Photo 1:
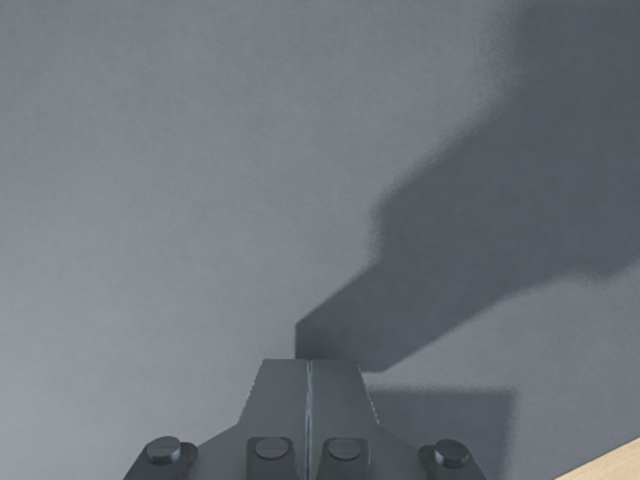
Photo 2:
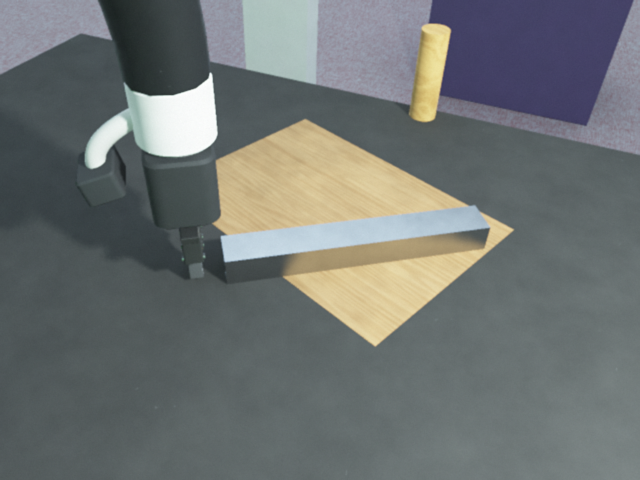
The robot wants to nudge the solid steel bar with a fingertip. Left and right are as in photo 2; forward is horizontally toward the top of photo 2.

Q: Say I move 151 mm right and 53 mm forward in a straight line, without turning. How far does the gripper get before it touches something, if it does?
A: About 19 mm
